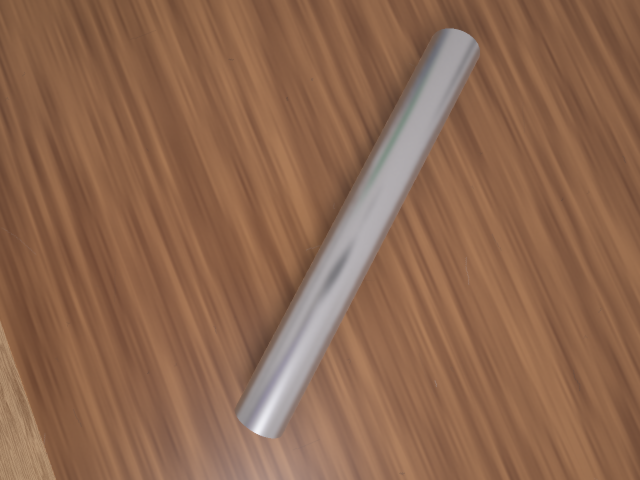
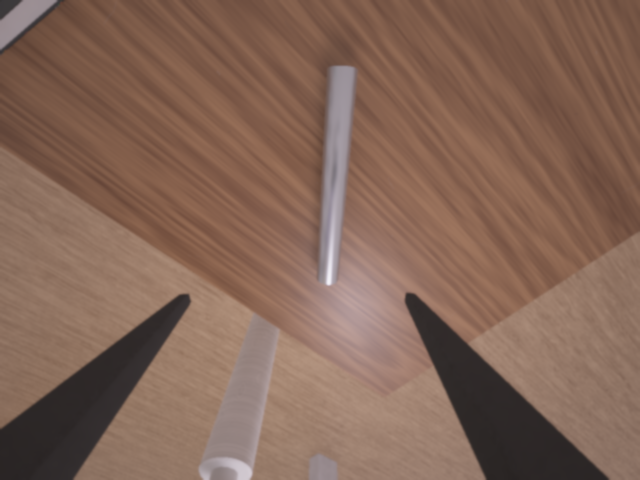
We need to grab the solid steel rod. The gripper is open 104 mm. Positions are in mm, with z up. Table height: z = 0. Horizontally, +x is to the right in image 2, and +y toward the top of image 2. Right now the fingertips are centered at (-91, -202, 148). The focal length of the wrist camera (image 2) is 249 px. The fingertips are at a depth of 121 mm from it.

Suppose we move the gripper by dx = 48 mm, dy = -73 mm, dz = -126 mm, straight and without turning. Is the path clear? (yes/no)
yes

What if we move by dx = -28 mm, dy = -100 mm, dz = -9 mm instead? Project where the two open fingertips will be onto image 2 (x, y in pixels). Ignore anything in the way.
(186, 410) and (338, 409)

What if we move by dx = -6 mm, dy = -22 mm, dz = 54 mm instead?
(107, 458) and (429, 456)

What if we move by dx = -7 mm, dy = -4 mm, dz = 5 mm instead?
(172, 311) and (391, 311)

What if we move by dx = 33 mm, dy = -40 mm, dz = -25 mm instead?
(273, 324) and (435, 323)
